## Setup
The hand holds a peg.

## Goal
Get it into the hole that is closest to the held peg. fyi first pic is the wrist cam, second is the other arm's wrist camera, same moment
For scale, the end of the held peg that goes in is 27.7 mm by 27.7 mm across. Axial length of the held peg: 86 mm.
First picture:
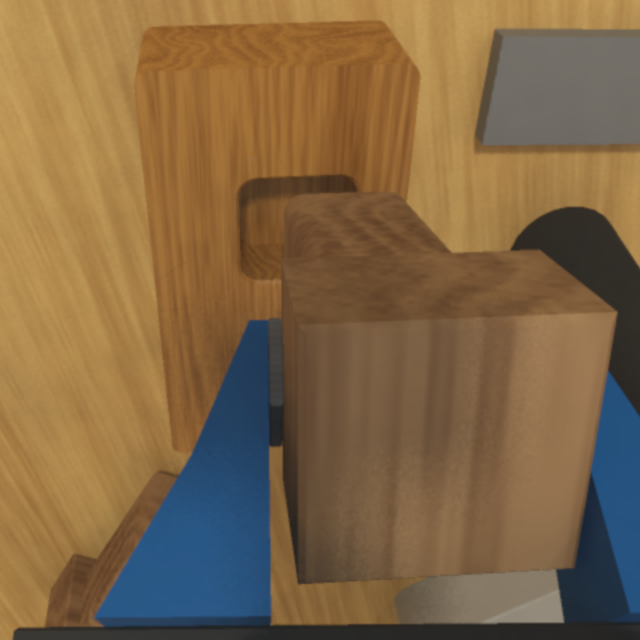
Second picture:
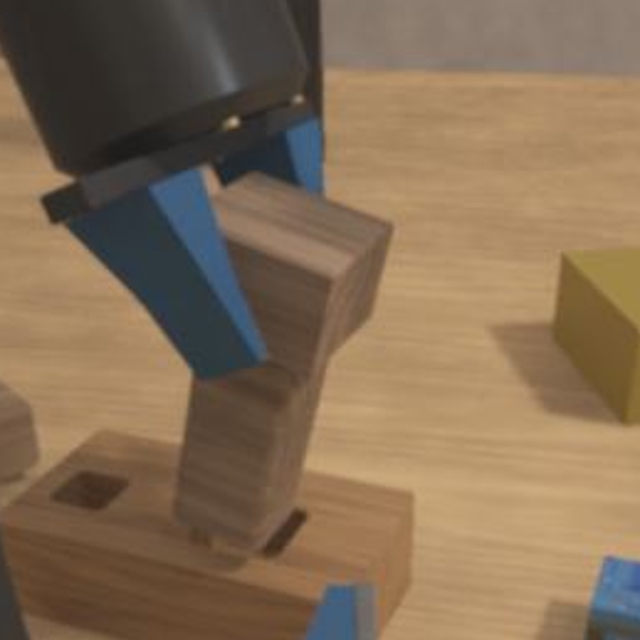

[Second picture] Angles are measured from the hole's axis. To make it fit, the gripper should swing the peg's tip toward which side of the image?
Right
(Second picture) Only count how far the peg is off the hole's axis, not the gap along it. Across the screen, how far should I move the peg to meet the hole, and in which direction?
4 mm to the right
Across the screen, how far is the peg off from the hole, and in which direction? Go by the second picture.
4 mm to the left
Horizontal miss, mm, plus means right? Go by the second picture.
-4 mm
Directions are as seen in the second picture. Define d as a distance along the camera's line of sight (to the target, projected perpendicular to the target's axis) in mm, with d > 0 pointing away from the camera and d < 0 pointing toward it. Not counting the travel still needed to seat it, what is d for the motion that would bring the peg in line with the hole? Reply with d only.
9
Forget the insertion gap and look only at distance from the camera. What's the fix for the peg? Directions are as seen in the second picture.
Move it away from the camera.
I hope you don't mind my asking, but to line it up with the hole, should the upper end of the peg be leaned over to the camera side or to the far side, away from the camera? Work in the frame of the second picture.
Far side
